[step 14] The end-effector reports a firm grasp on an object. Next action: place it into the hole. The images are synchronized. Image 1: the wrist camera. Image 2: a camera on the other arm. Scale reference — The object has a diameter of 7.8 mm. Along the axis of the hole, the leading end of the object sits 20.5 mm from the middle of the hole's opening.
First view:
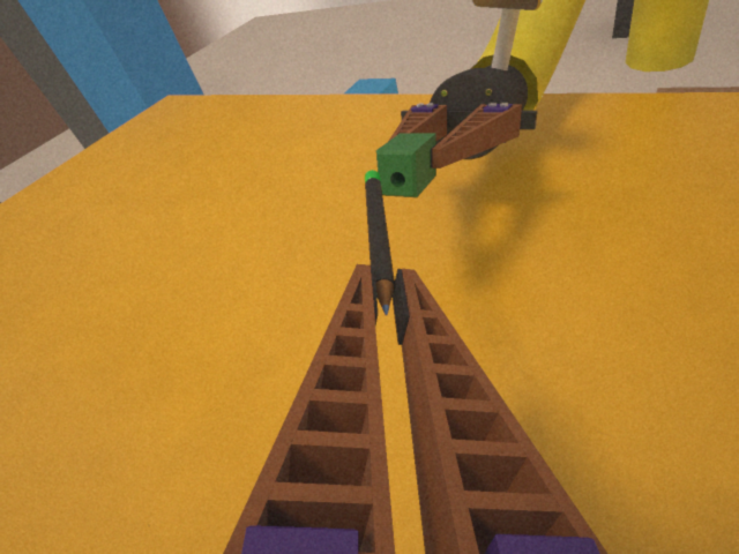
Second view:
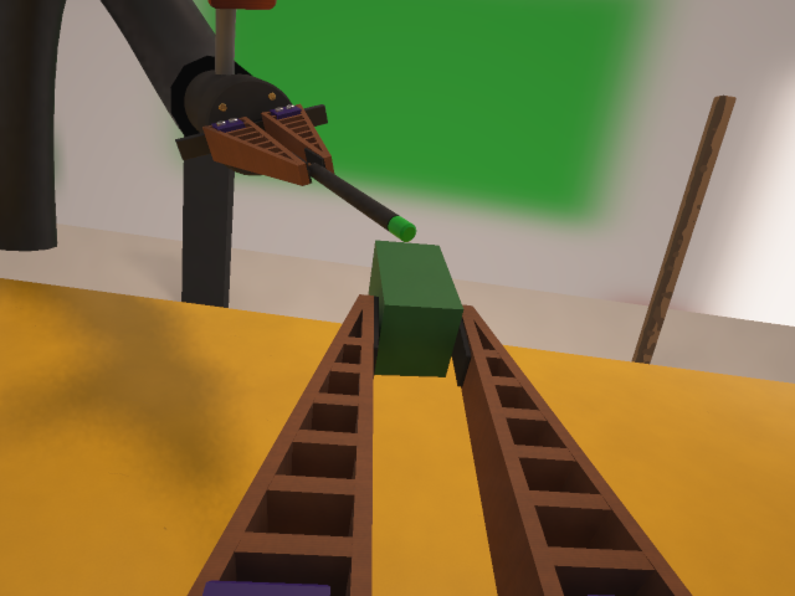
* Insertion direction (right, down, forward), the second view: [0.11, 0.56, -0.82]
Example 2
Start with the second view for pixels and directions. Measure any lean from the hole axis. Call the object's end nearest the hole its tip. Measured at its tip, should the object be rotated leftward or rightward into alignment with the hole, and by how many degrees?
Leftward, 25°
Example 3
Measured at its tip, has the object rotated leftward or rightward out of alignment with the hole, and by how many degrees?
Rightward, 25°
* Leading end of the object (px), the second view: (409, 233)
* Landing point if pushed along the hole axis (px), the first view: (386, 164)
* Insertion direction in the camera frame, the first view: [0.39, -0.49, 0.78]
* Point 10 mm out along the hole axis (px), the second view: (394, 264)
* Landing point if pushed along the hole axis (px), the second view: (416, 259)
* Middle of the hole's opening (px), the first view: (397, 179)
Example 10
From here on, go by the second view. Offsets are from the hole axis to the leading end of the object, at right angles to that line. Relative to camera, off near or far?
Near
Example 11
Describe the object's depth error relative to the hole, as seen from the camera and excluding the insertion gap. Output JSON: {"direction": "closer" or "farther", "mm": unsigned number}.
{"direction": "closer", "mm": 6}
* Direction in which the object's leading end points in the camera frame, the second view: [0.52, 0.46, -0.72]
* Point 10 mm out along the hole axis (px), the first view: (391, 185)
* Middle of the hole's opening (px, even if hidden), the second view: (397, 277)
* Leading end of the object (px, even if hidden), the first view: (372, 176)
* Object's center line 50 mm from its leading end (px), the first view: (377, 223)
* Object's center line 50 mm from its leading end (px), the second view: (352, 195)
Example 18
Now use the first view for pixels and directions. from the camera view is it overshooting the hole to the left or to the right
to the left
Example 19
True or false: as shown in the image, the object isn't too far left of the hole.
False
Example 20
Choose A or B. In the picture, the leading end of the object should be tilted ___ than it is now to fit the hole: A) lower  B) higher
A
